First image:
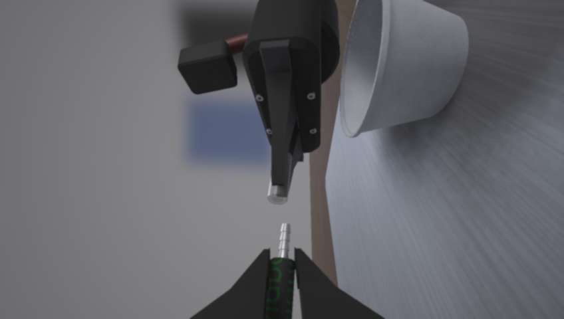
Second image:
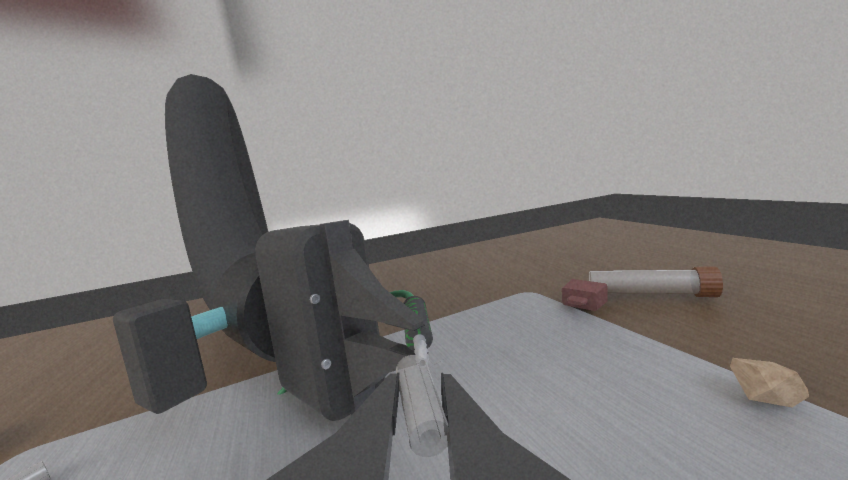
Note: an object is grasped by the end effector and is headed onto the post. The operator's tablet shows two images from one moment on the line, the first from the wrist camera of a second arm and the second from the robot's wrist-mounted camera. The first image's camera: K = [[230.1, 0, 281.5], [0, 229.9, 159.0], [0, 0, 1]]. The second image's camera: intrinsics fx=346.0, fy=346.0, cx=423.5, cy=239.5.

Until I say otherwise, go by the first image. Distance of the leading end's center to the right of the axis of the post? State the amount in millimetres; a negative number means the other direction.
-6.2
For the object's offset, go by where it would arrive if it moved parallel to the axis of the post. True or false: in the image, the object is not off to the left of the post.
False
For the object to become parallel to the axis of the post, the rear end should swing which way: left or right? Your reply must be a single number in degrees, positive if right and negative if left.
0
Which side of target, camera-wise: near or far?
Near.
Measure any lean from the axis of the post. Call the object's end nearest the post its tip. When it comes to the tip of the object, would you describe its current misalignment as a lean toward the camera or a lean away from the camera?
Toward
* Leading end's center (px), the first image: (277, 199)
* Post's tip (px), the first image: (286, 224)
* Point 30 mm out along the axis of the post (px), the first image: (290, 175)
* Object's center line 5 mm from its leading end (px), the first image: (278, 191)
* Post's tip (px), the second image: (422, 363)
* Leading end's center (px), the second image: (411, 368)
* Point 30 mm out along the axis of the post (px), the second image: (431, 421)
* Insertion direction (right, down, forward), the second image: [-0.09, -0.22, 0.97]
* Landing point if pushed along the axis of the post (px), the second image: (410, 350)
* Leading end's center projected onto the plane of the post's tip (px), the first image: (274, 220)
